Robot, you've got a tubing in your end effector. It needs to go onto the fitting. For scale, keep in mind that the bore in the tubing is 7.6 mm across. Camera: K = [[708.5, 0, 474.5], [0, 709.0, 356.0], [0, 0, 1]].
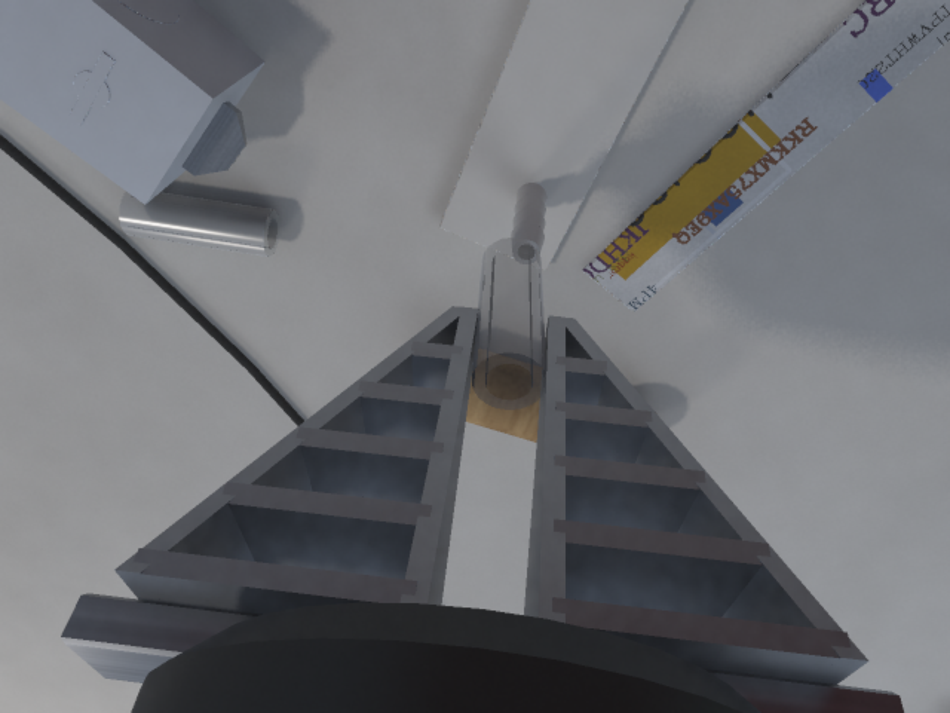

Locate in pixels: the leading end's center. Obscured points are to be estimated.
(511, 263)
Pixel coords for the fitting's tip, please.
(526, 252)
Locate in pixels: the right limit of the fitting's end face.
(539, 253)
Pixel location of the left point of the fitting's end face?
(512, 250)
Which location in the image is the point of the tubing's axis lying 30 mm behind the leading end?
(509, 358)
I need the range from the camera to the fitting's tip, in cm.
14.7 cm
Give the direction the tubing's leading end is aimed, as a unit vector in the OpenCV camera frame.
[0.05, -0.62, 0.78]
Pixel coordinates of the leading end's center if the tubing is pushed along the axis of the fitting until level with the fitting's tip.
(513, 251)
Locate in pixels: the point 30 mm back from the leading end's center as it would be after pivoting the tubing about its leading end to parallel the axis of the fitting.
(500, 349)
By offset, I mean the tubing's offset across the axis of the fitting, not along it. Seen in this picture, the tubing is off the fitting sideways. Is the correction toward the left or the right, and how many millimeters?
Toward the right, 2.7 mm
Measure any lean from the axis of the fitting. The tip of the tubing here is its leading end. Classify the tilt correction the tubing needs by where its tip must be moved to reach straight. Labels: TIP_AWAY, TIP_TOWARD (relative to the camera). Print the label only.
TIP_AWAY
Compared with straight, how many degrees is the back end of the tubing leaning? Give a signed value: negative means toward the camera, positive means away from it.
+3°
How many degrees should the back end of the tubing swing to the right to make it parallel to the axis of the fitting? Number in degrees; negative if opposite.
-3
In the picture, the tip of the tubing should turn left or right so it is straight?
right
